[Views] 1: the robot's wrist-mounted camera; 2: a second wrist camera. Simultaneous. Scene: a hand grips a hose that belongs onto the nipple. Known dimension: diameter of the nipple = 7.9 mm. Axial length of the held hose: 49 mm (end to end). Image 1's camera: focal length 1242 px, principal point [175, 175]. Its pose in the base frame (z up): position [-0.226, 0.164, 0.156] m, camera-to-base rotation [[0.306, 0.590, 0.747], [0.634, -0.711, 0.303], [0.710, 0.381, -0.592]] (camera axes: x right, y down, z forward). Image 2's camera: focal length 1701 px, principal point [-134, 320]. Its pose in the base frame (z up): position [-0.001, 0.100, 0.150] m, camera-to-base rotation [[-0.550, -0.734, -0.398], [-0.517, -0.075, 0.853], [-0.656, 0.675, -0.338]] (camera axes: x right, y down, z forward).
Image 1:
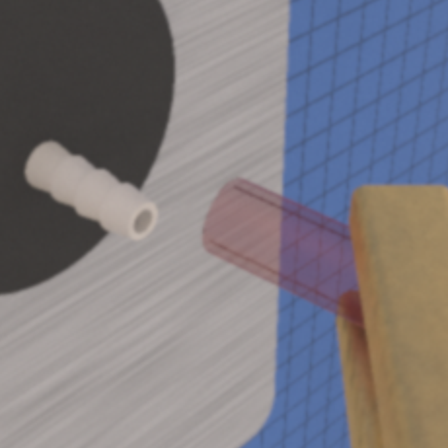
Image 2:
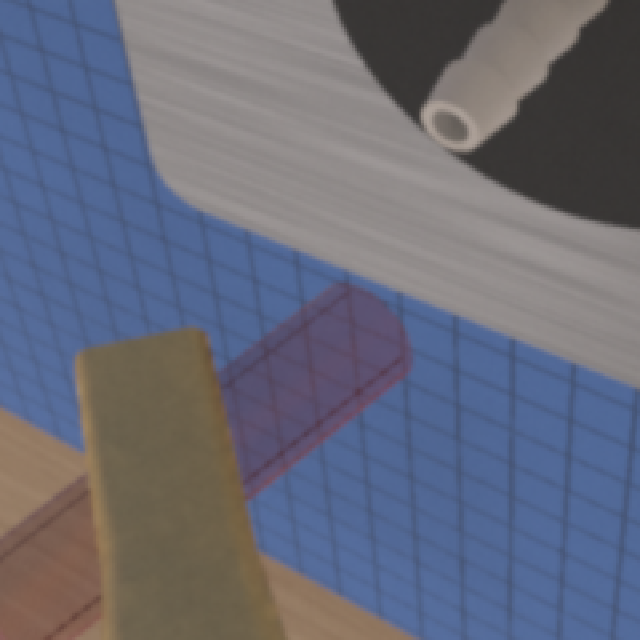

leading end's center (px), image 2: [370, 328]
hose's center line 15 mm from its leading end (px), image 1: [319, 259]
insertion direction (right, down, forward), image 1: [-0.71, -0.38, 0.59]
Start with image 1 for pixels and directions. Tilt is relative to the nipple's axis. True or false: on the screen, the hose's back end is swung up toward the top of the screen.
True
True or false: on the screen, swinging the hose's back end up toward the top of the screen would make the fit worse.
True
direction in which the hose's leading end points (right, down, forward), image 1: [-0.82, -0.38, 0.43]
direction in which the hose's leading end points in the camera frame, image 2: [0.79, -0.55, 0.29]
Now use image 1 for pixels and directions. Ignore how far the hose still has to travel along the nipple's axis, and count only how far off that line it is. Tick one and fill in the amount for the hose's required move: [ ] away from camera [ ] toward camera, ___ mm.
Away from camera, 8.8 mm
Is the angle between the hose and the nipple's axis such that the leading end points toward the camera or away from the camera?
toward
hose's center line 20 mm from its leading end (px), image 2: [220, 445]
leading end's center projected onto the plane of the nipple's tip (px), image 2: [468, 208]
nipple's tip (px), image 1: [143, 221]
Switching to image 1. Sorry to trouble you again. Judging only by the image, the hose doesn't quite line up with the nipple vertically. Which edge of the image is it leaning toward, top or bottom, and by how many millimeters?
Top, 6.5 mm
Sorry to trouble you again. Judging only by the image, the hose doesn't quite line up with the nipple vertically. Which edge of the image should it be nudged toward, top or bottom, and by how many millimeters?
Bottom, 6.5 mm
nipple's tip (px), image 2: [450, 126]
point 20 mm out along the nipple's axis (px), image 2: [333, 263]
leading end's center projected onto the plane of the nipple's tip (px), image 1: [133, 165]
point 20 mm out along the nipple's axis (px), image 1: [241, 278]
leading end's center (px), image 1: [223, 214]
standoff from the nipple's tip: 17.9 mm
